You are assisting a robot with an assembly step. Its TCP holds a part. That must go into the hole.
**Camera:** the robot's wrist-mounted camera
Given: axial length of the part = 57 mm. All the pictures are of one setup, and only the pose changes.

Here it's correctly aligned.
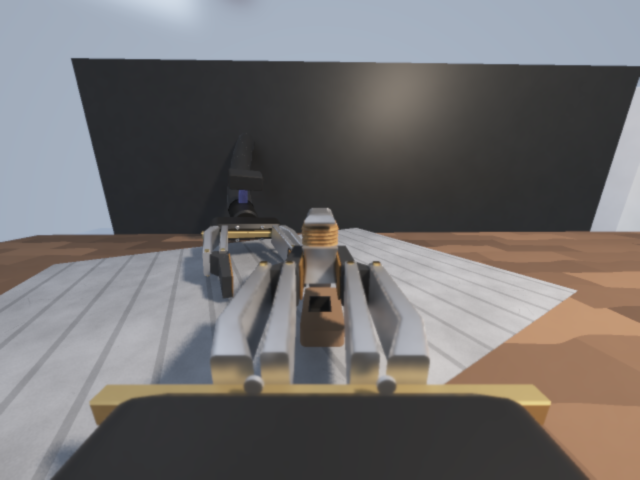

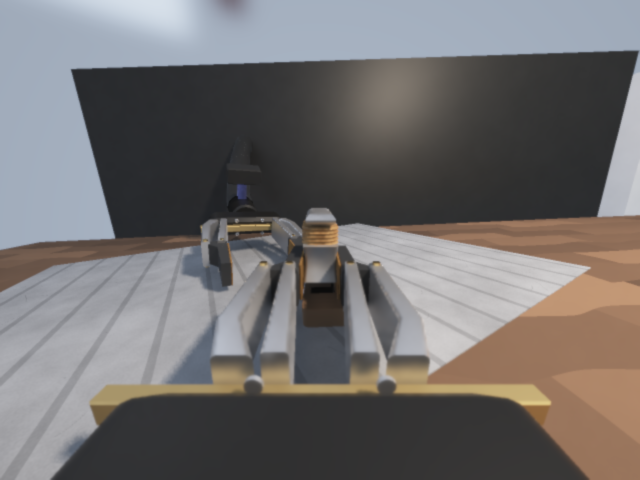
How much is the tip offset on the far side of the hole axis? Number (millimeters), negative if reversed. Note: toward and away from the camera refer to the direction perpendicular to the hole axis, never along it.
2.1
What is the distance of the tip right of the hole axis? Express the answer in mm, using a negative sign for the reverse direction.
-2.2
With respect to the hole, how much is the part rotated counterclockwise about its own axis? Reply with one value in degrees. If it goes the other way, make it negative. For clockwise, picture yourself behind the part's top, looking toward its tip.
1.7
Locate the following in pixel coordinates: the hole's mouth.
[322, 285]
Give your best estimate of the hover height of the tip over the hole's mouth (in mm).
3.1

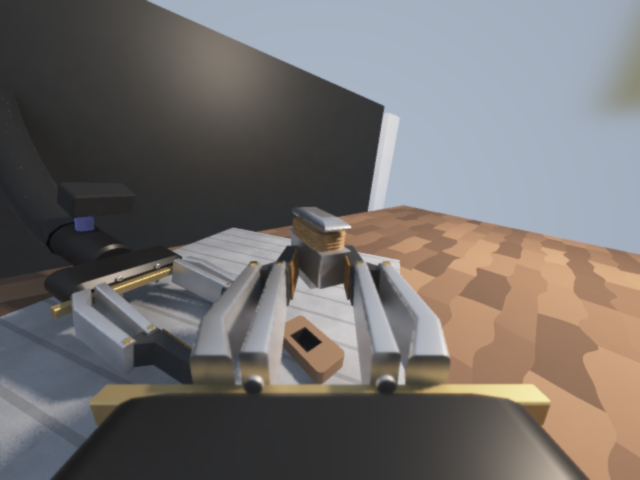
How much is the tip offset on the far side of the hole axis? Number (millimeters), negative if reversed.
-0.4
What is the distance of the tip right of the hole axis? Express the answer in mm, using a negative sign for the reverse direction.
2.2
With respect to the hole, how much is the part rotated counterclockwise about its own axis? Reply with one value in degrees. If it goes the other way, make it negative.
-14.2
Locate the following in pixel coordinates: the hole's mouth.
[305, 338]
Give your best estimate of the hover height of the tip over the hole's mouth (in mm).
61.5

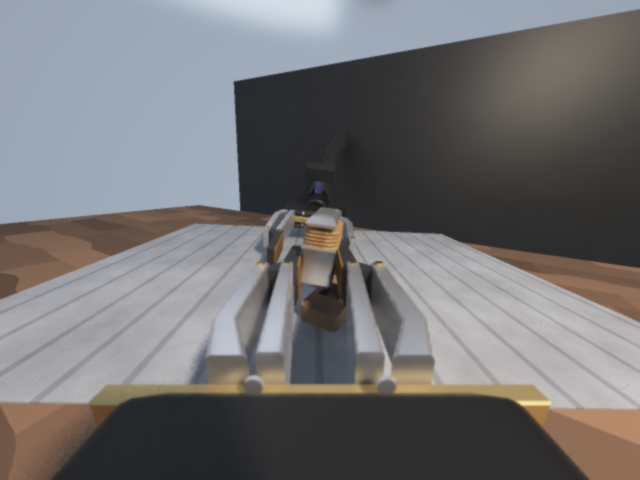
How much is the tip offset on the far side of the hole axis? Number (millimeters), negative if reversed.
-8.2
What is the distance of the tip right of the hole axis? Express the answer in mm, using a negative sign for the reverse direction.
-12.7
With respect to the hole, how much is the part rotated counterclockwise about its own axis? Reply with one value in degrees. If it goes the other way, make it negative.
18.3
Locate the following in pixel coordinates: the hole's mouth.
[334, 290]
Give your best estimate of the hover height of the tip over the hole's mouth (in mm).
11.9

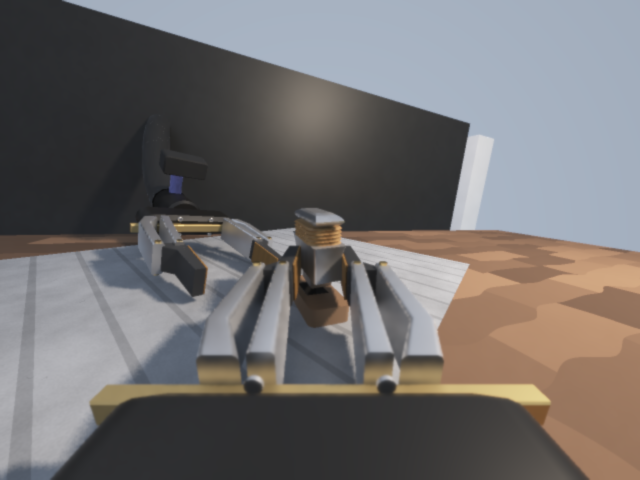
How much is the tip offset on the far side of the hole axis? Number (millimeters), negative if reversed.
-2.9
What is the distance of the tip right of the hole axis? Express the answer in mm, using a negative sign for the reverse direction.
2.9
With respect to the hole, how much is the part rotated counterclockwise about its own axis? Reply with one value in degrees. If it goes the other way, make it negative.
-2.0
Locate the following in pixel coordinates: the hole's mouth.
[312, 287]
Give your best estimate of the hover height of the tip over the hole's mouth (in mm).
7.0

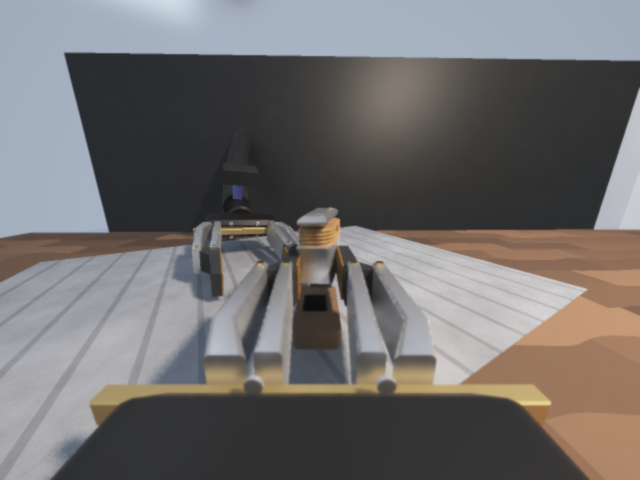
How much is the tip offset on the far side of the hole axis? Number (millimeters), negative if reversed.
10.4
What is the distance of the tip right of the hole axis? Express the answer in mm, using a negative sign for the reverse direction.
6.8
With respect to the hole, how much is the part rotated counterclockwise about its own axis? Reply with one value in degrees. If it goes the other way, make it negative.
-11.9
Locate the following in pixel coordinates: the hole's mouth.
[315, 302]
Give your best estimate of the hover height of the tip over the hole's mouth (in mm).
13.1

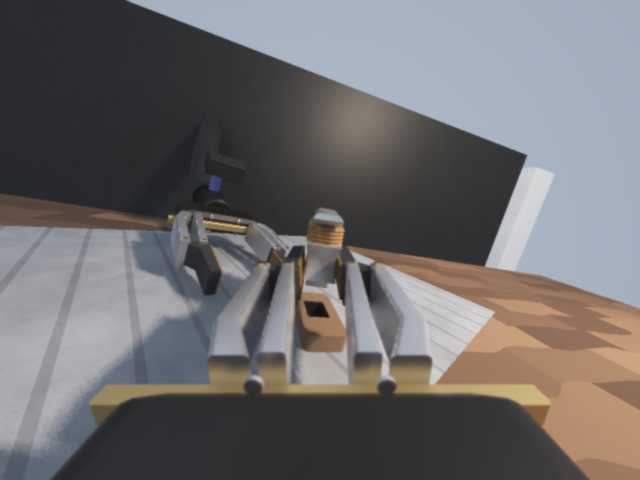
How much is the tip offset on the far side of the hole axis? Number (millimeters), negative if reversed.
-1.9
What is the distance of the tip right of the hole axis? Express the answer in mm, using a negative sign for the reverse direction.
-4.7
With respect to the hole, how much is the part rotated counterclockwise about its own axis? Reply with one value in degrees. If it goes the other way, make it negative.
-13.0
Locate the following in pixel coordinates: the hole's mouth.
[315, 308]
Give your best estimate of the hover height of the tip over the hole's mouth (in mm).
24.6

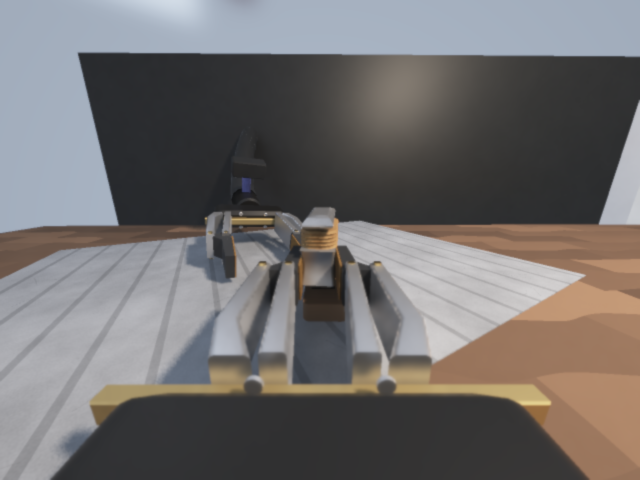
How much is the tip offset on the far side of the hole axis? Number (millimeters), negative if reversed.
-2.5
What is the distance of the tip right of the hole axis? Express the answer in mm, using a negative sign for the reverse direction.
-1.6
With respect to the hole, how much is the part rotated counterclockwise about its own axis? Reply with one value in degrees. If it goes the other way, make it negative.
-4.5
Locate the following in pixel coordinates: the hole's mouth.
[323, 281]
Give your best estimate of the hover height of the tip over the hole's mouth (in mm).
2.2
